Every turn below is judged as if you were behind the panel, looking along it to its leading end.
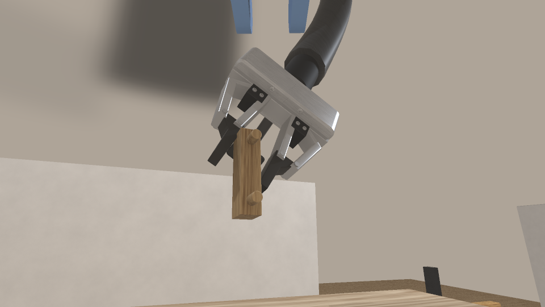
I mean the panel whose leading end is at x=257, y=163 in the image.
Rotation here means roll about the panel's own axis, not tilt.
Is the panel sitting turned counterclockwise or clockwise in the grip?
clockwise
